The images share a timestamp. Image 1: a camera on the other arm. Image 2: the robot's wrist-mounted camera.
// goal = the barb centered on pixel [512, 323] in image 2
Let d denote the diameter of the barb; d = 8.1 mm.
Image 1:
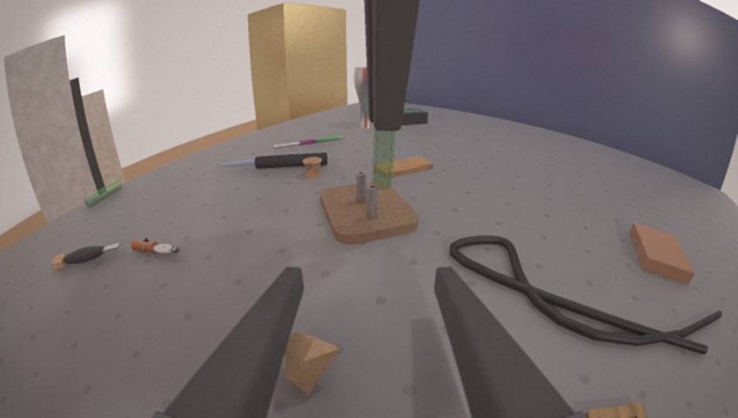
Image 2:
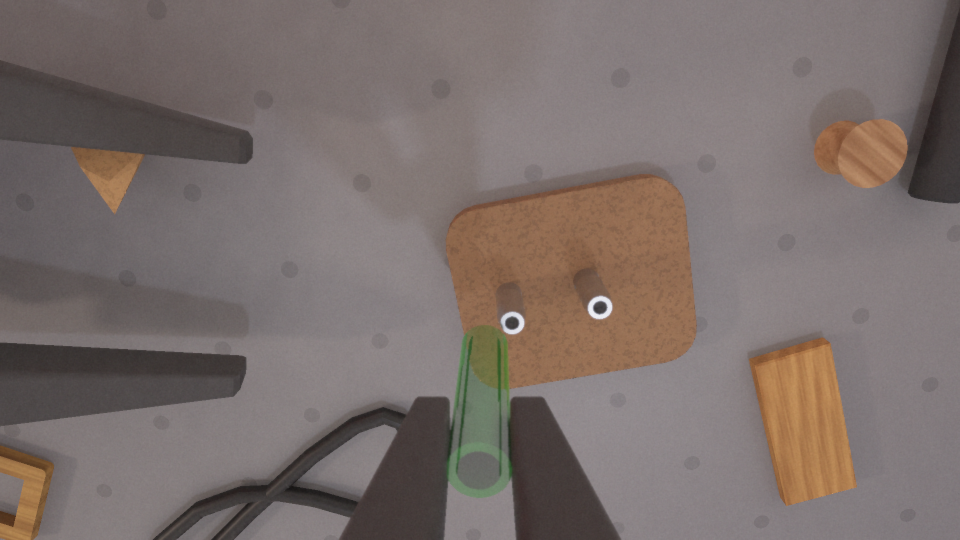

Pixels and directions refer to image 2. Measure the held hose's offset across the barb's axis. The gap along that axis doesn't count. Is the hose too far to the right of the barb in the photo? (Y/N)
N
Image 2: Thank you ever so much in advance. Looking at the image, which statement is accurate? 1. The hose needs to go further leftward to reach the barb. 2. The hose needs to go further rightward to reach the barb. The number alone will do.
2
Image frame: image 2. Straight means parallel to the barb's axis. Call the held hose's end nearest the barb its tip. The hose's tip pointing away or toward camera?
toward
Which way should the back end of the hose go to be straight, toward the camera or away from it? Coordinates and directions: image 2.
Toward the camera, by 2°.
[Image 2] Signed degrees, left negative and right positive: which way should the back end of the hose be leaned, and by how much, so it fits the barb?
+2°
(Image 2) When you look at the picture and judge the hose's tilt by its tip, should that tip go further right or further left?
The tip should go further left.
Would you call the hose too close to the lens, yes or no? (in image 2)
No
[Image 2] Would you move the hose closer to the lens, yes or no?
Yes
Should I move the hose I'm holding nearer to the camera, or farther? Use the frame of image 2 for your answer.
I should move it nearer.
